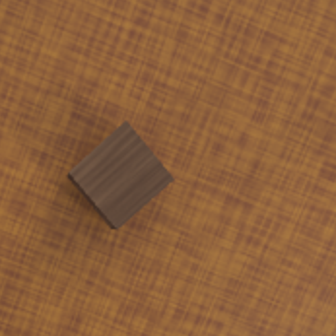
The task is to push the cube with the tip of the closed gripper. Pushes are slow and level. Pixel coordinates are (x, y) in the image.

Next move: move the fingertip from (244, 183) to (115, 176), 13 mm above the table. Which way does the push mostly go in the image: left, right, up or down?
left

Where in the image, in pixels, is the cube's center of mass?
(118, 177)

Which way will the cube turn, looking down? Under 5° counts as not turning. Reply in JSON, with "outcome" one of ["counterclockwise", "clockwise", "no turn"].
{"outcome": "no turn"}
